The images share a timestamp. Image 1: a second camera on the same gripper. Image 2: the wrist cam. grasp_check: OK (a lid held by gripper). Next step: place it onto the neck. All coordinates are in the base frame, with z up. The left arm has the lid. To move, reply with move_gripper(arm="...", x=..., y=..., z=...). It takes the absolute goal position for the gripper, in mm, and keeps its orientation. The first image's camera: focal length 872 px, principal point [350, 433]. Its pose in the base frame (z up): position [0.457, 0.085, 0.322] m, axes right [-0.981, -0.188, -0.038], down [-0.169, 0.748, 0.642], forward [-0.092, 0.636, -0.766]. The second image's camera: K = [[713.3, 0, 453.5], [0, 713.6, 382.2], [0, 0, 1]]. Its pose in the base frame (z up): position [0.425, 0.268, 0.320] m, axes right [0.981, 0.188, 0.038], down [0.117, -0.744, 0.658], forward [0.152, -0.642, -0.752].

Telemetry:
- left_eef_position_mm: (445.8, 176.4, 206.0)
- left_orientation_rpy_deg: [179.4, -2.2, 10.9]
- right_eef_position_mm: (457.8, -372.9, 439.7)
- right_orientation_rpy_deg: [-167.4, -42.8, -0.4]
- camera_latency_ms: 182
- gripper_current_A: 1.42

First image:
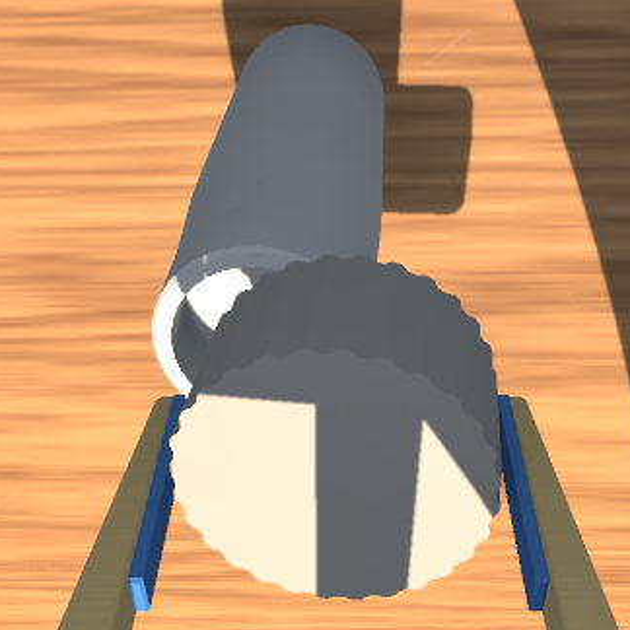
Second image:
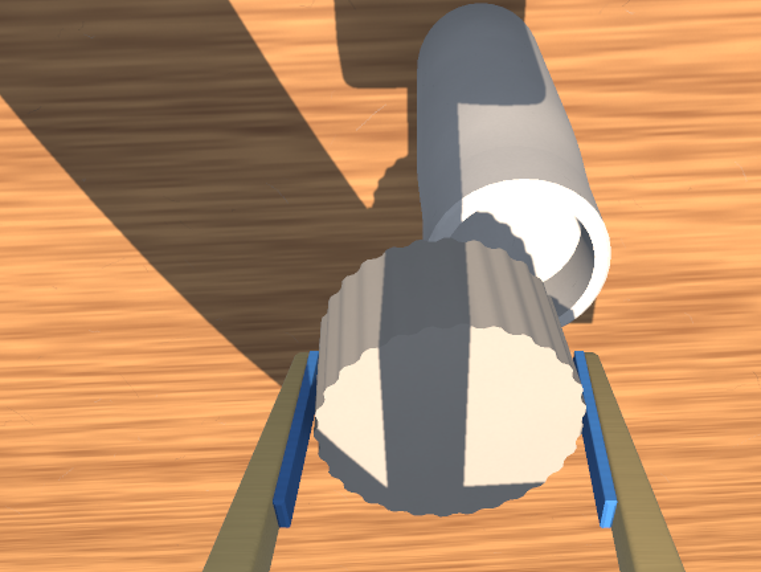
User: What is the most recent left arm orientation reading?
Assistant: [179.4, -2.2, 10.9]

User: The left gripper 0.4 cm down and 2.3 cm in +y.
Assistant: move_gripper(arm="left", x=445.8, y=199.4, z=202.0)

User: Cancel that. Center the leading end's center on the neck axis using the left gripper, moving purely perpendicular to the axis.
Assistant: move_gripper(arm="left", x=462.8, y=185.3, z=206.0)
